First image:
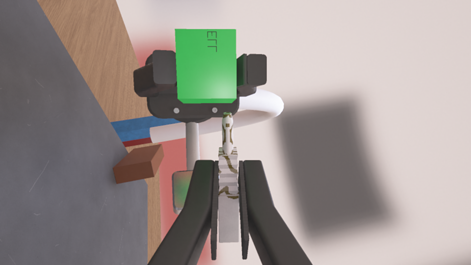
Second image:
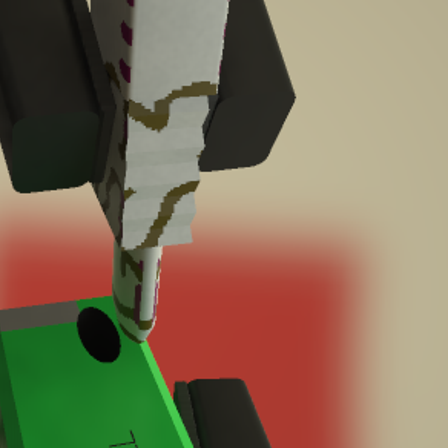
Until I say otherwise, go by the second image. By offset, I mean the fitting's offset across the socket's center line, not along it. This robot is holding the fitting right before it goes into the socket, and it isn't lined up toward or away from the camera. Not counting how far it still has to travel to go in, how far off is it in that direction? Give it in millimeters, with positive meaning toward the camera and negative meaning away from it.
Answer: +3.4 mm
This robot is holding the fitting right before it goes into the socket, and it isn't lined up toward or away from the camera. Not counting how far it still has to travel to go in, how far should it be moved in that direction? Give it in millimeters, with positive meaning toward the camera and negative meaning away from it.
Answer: -3.4 mm
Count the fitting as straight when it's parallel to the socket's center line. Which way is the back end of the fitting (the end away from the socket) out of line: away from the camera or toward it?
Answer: Toward it
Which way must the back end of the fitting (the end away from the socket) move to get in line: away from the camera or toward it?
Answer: Away from the camera
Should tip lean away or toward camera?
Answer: toward
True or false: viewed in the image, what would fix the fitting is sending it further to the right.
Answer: False
